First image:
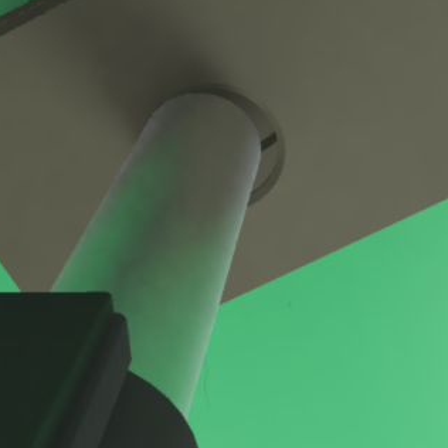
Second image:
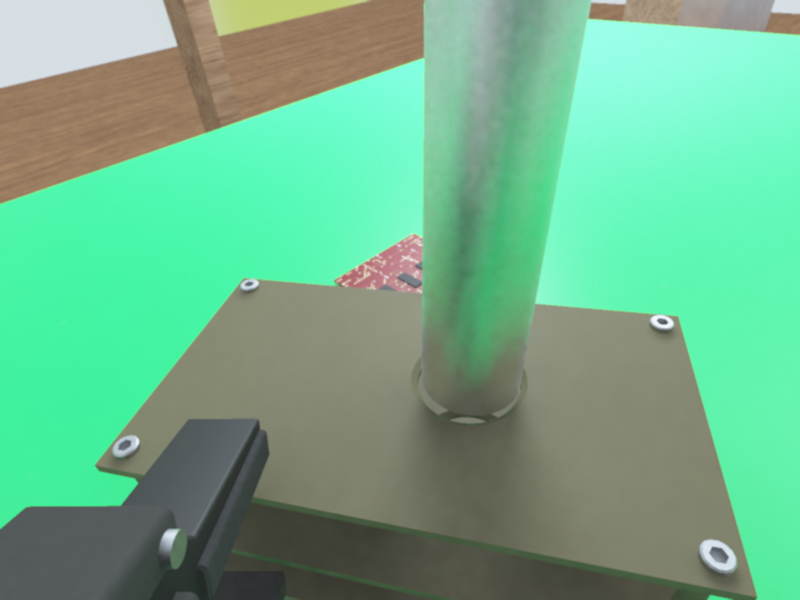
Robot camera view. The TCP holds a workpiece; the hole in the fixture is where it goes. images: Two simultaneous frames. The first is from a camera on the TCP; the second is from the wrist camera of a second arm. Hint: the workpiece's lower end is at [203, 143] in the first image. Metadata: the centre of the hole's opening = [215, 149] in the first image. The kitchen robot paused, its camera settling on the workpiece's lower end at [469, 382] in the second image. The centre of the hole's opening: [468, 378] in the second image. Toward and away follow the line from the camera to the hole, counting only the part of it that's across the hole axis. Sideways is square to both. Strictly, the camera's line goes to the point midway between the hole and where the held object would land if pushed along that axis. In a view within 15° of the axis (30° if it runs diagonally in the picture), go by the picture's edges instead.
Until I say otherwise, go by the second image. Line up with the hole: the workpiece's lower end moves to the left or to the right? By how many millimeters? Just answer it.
left, 0.4 mm

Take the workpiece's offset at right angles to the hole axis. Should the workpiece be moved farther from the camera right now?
Yes

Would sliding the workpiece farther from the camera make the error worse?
No

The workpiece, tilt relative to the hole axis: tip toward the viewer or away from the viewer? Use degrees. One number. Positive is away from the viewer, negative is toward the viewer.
-1

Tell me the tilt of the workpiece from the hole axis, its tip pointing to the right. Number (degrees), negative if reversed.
-3

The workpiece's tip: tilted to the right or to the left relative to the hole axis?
left
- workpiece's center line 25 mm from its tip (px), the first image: [180, 199]
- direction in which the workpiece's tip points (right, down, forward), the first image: [0.01, -0.35, 0.94]
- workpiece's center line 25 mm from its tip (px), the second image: [477, 307]
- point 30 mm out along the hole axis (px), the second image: [469, 289]
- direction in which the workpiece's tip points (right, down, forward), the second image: [0.02, 0.79, 0.61]
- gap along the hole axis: 1.9 mm
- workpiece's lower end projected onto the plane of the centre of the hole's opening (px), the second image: [469, 387]
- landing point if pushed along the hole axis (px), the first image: [205, 140]
